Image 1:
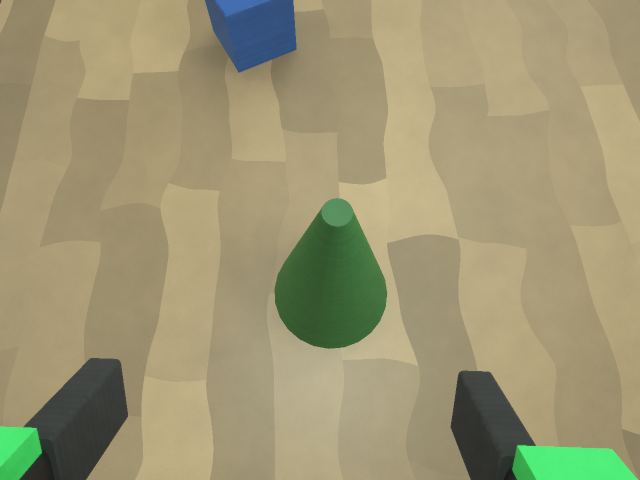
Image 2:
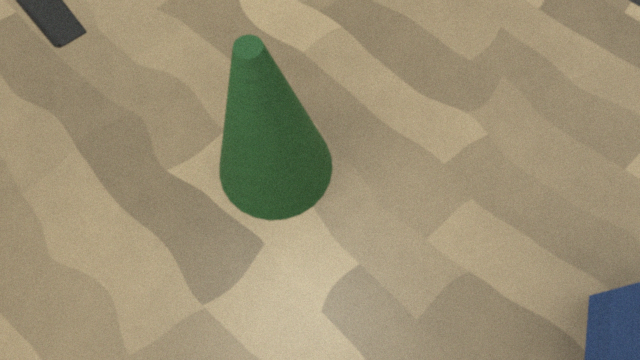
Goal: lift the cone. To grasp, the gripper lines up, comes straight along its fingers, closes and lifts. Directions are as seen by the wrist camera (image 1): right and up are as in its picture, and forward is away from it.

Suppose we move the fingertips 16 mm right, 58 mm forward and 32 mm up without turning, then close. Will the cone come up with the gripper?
Yes

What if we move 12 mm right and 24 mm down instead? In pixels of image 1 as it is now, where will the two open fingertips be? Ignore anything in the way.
(164, 464) and (493, 477)

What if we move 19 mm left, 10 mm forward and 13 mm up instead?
(82, 339) and (386, 349)

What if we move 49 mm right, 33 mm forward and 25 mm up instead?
(292, 295) and (554, 303)

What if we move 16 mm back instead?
(96, 410) and (473, 424)

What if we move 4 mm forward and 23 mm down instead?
(130, 457) and (450, 469)

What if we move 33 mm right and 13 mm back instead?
(223, 405) and (590, 418)

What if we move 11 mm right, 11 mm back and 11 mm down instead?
(144, 442) and (504, 456)
